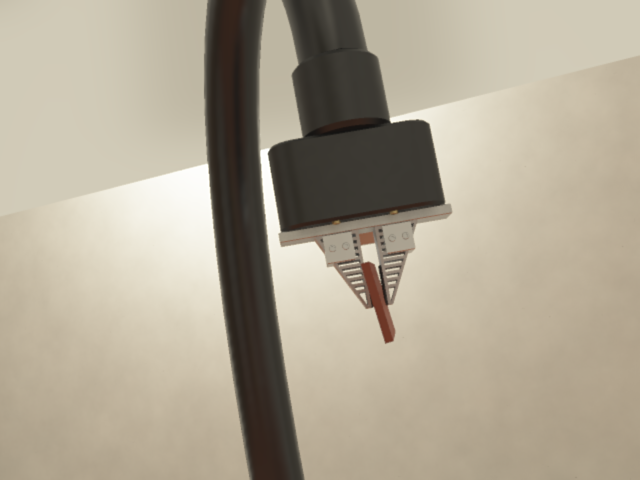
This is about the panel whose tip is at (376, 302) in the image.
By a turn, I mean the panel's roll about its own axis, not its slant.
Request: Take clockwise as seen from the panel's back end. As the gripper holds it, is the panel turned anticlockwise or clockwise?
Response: clockwise
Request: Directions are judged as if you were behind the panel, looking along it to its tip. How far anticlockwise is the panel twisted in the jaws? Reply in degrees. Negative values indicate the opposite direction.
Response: -7
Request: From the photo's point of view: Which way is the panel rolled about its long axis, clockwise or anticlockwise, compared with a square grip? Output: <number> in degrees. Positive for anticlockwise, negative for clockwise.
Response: 7
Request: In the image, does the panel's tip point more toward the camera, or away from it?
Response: toward
